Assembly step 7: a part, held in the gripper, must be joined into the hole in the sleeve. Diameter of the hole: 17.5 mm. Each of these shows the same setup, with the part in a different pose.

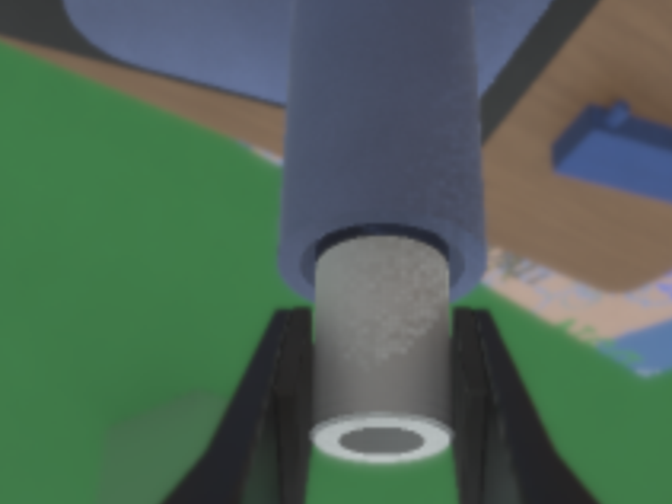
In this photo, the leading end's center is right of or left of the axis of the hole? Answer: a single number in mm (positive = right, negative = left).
0

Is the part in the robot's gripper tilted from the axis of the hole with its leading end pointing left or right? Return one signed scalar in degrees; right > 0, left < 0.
0

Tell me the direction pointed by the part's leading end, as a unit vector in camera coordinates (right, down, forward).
[0.00, -0.91, 0.41]

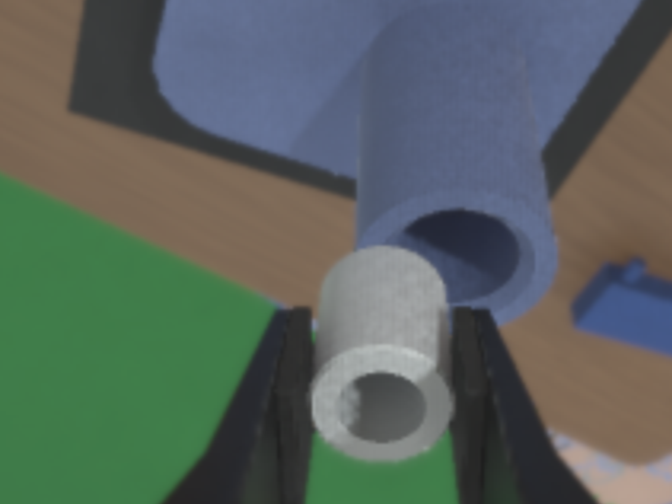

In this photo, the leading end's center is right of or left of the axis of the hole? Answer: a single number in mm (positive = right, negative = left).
-10

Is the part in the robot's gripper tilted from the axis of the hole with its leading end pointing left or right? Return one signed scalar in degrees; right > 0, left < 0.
-1

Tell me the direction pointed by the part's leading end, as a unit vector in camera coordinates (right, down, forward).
[0.01, -0.57, 0.82]

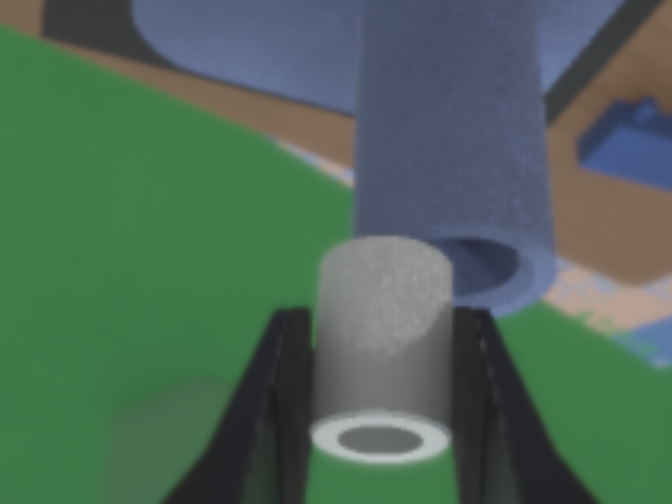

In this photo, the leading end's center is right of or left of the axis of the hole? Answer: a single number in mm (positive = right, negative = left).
-9

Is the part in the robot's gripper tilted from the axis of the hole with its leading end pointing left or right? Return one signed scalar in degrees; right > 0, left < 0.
+2

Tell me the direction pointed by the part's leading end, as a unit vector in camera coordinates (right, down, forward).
[0.03, -0.90, 0.43]

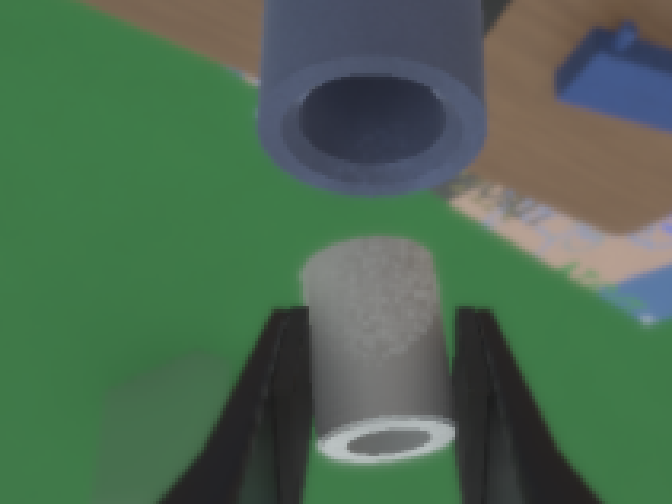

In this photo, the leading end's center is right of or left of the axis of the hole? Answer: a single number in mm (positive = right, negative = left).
0

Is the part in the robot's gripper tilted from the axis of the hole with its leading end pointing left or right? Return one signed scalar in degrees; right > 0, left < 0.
-7

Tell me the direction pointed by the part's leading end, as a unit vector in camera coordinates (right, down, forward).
[-0.12, -0.92, 0.38]

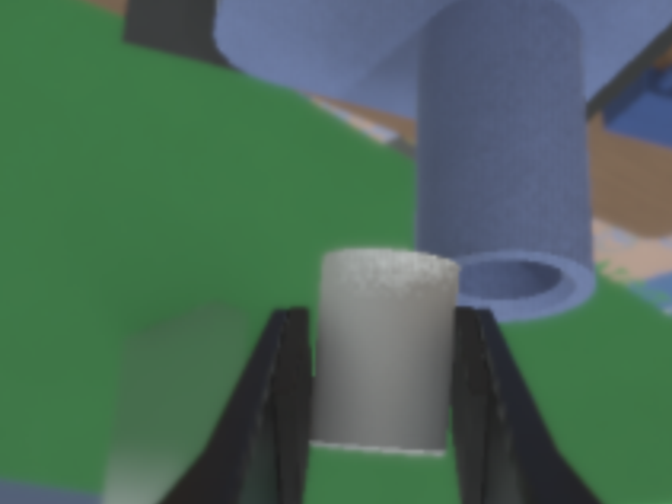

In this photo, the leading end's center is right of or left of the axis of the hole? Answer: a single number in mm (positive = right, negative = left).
-15

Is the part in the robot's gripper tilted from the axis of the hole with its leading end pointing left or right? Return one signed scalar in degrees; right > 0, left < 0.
+4

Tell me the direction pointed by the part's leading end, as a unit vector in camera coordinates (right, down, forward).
[0.08, -0.99, 0.08]

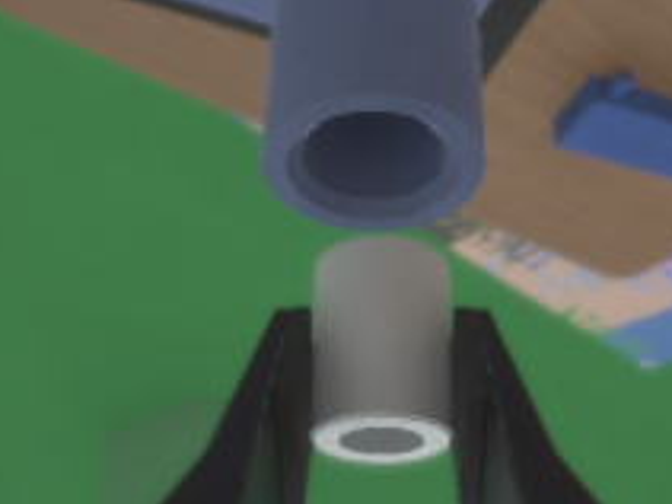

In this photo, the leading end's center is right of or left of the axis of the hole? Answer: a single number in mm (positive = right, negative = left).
+1

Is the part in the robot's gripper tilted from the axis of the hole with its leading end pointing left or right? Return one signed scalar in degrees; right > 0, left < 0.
0

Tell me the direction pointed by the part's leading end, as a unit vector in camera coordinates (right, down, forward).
[0.00, -0.91, 0.41]

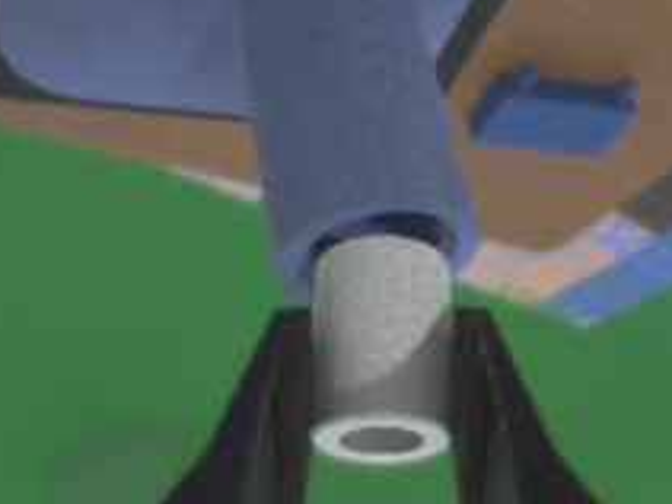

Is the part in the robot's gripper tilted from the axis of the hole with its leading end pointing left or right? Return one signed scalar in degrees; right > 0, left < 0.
+11

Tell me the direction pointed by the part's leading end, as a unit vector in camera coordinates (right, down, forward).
[0.00, -0.91, 0.41]
